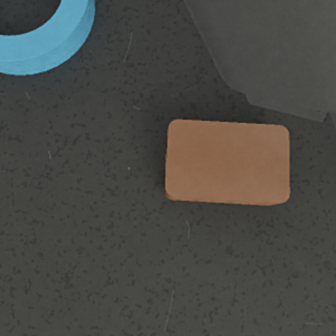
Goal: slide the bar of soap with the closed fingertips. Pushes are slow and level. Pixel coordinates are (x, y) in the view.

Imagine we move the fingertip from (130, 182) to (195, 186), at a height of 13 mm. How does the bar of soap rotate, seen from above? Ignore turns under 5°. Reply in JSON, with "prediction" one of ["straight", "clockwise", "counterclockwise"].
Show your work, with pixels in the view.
In the view, it goes mostly right.
The center of mass is at (224, 163).
The push's line passes below the center of mass.
Pushing right, below the center of mass, turns it counterclockwise.
Answer: {"prediction": "counterclockwise"}
